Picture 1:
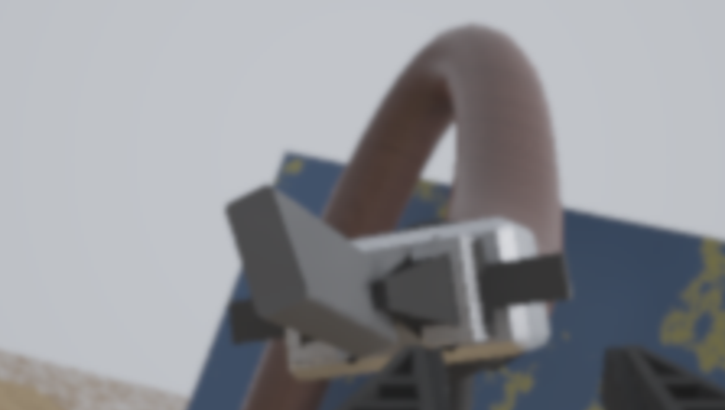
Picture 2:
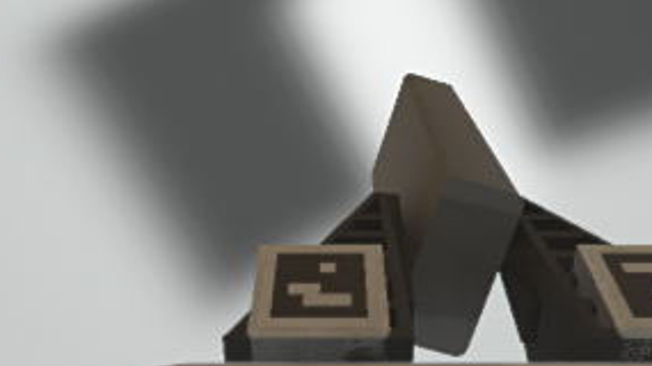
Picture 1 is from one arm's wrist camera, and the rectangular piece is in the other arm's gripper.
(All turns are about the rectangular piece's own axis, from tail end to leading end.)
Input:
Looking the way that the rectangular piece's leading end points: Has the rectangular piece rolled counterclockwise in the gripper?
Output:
No
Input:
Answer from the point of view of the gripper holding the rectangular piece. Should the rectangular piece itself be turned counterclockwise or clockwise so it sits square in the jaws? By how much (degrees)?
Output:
17° counterclockwise
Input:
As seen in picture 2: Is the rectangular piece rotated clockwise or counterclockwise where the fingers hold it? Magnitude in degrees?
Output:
17° clockwise
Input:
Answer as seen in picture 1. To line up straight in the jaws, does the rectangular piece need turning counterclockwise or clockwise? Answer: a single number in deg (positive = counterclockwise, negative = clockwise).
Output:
-17
